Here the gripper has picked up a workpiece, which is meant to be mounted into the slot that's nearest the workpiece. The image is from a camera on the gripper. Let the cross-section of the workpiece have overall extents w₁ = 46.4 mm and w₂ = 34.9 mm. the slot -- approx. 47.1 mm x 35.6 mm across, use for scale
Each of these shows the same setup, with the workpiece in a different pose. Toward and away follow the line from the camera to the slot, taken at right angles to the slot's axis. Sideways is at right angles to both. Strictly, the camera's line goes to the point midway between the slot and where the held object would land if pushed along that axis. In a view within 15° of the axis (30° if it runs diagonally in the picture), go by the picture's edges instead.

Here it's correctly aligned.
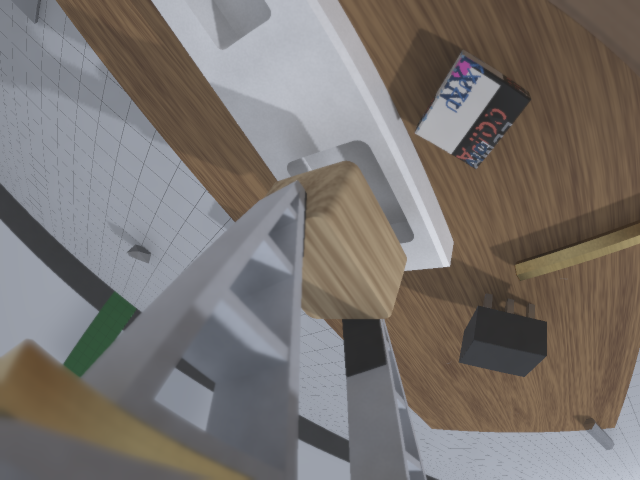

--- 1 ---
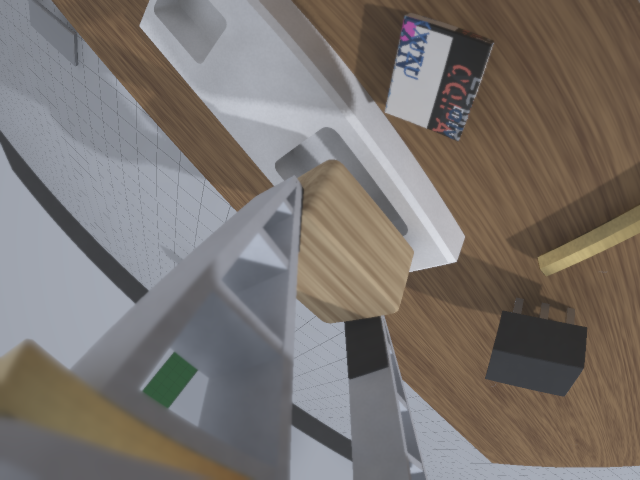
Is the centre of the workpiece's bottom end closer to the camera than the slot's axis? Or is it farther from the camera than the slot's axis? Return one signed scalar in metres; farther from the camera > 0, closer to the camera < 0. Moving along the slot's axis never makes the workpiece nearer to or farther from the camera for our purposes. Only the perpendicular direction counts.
0.0025
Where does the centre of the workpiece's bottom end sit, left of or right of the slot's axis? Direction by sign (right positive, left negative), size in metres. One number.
0.0070
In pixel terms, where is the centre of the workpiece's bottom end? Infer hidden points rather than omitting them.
x=342, y=223
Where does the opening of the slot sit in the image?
x=338, y=196

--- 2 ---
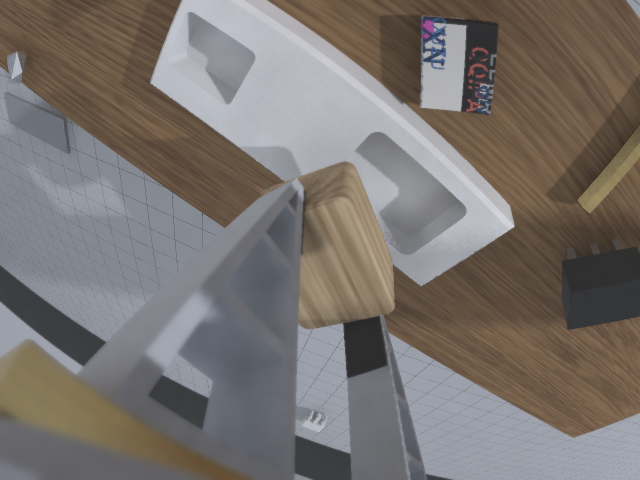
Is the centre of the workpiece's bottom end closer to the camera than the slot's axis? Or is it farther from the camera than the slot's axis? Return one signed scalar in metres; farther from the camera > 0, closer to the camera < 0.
0.0105
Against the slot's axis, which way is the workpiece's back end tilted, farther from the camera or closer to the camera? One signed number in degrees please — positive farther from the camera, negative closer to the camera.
-7.6
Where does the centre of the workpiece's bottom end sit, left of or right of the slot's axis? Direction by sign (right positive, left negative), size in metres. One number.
-0.0190
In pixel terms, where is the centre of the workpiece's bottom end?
x=330, y=228
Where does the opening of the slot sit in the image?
x=394, y=199

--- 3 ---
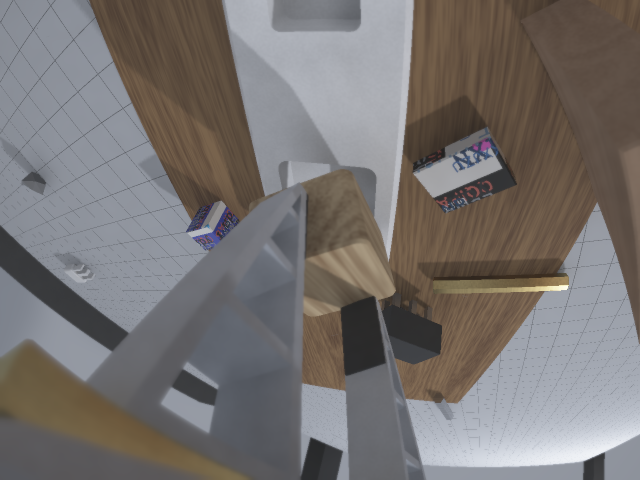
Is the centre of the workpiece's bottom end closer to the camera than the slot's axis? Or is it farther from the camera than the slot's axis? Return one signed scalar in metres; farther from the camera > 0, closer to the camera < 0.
-0.0078
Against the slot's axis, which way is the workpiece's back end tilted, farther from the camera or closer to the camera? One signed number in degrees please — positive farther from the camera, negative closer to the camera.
3.7
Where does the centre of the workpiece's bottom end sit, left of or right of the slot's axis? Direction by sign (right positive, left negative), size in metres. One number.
-0.0016
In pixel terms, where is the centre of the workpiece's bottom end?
x=321, y=220
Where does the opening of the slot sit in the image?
x=328, y=211

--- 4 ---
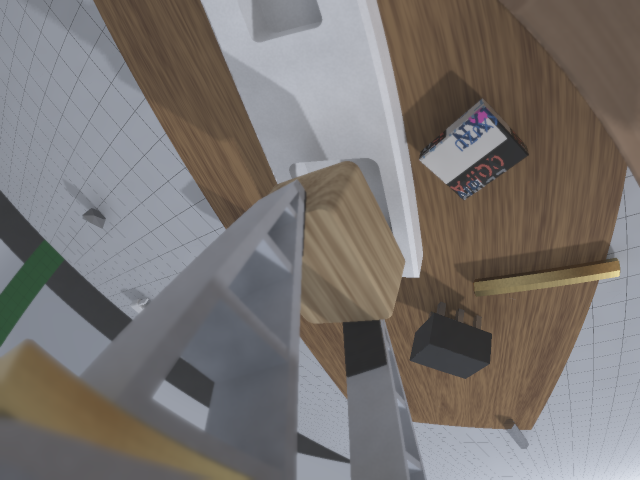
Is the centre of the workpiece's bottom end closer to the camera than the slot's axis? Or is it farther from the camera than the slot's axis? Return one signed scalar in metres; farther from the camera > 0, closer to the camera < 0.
-0.0061
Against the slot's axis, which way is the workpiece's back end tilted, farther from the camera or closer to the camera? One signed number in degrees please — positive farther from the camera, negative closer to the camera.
-4.1
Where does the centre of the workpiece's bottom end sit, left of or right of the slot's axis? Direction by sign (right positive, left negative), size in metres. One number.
0.0008
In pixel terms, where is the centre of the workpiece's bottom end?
x=340, y=225
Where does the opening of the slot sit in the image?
x=344, y=210

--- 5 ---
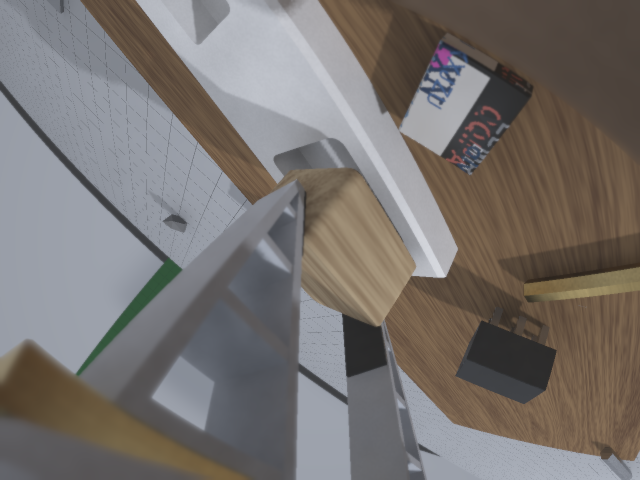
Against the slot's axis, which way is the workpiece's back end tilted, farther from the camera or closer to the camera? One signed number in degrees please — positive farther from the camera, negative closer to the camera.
7.7
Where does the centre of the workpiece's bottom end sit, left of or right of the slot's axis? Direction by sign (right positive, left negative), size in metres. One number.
0.0083
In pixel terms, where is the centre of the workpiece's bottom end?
x=354, y=218
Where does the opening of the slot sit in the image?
x=337, y=200

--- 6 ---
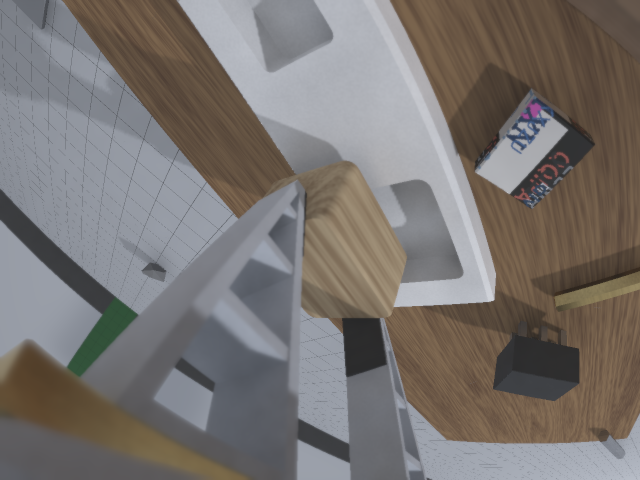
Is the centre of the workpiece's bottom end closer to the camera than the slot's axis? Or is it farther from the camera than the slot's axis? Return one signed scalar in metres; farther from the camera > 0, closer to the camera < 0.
-0.0007
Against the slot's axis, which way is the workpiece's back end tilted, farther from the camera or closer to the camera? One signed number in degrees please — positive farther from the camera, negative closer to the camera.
0.9
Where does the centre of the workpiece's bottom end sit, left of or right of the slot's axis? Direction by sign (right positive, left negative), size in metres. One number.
-0.0225
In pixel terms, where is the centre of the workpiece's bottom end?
x=341, y=221
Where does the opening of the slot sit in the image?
x=402, y=239

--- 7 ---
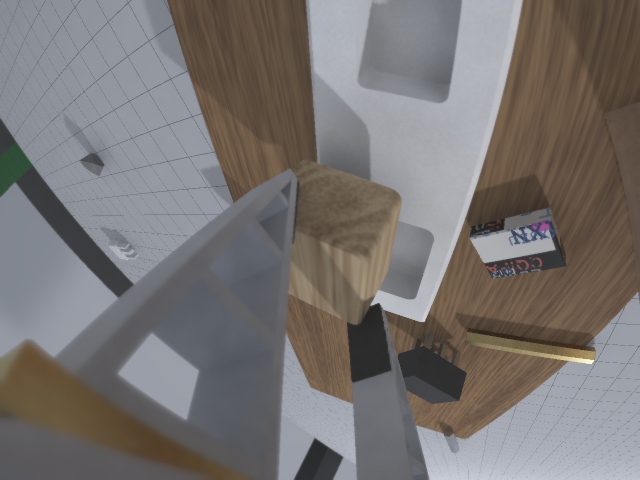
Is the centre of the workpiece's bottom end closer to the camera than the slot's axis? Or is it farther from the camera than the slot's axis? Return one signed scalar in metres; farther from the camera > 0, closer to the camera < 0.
-0.0196
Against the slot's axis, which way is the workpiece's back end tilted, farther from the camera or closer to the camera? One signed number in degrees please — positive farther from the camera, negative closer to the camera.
4.8
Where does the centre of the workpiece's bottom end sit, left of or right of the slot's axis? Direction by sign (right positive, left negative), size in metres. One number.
-0.0171
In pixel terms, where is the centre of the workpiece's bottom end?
x=349, y=220
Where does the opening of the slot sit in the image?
x=381, y=258
